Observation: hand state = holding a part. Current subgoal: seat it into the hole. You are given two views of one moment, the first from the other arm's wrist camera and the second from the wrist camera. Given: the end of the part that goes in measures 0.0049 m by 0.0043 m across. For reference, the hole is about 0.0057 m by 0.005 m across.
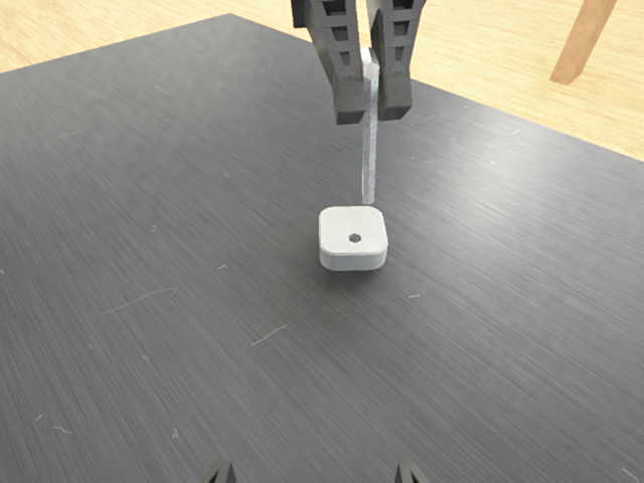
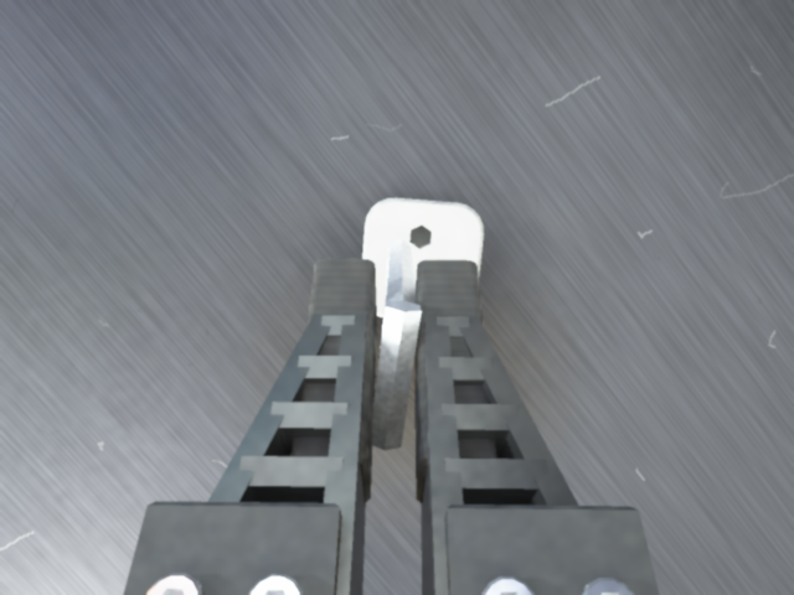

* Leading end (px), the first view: x=368, y=201
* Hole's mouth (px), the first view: x=354, y=238
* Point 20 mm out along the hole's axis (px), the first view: x=357, y=200
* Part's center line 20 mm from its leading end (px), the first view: x=369, y=151
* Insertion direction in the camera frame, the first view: [0.01, 0.68, 0.73]
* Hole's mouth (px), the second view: x=420, y=237
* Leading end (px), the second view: x=399, y=250
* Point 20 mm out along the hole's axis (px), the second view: x=420, y=243
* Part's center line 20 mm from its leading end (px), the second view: x=399, y=274
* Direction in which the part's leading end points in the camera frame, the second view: [0.00, -0.28, 0.96]
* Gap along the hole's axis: 17.6 mm
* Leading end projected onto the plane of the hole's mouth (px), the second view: x=402, y=244
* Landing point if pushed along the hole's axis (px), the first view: x=364, y=234
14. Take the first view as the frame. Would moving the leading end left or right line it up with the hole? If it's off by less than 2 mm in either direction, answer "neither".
Left
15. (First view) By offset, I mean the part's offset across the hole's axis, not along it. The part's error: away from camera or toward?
Away from the camera.
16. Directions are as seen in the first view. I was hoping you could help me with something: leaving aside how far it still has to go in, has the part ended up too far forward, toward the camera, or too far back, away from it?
back
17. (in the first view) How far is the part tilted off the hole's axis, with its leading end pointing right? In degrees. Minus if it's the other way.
4
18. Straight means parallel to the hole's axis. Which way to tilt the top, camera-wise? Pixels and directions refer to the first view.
Toward the camera.
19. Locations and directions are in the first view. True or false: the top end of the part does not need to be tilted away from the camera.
True
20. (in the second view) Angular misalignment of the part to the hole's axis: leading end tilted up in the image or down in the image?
Up
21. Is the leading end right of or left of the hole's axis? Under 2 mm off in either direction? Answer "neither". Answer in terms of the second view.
Left
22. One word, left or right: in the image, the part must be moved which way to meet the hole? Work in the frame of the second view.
right
